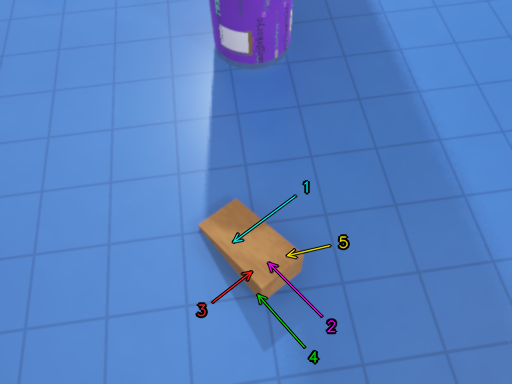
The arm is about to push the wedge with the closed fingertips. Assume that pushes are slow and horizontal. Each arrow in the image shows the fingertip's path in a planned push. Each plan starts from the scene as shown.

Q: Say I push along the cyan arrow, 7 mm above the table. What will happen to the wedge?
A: It slides, and turns counterclockwise by about 40° (seen from above).

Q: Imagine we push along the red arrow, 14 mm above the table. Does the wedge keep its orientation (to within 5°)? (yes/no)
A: no
